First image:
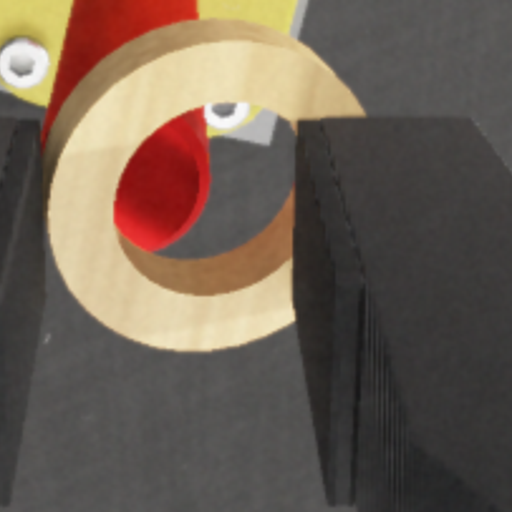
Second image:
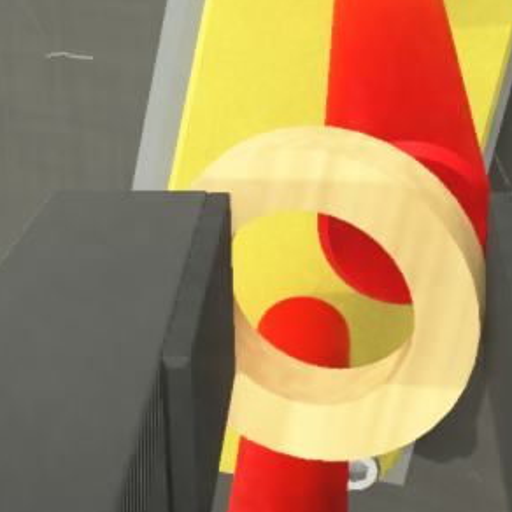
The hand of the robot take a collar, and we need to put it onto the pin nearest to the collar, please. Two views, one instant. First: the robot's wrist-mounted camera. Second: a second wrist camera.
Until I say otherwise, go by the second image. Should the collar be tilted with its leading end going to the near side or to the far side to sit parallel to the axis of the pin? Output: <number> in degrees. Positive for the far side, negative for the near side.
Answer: -1.0

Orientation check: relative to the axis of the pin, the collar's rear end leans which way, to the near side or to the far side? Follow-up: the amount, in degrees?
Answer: Near side, 1.0°

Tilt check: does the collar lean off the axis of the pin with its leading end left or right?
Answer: Right

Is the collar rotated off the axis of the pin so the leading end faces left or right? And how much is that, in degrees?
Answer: Right, 13.0°

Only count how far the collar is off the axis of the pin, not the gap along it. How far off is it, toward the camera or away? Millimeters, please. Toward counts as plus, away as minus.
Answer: -2.0 mm

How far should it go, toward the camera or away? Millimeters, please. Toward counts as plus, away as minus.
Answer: +2.0 mm
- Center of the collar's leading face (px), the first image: (201, 169)
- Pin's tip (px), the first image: (121, 182)
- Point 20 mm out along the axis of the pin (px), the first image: (106, 373)
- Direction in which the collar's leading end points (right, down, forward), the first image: [-0.23, -0.28, 0.93]
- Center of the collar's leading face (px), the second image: (326, 277)
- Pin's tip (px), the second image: (407, 229)
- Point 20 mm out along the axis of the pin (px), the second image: (422, 415)
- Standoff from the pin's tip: 2.3 mm
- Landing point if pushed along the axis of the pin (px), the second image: (327, 259)
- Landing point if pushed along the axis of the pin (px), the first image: (200, 152)

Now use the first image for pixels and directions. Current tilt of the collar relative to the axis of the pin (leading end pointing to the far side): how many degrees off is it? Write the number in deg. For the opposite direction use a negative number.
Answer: -0.6
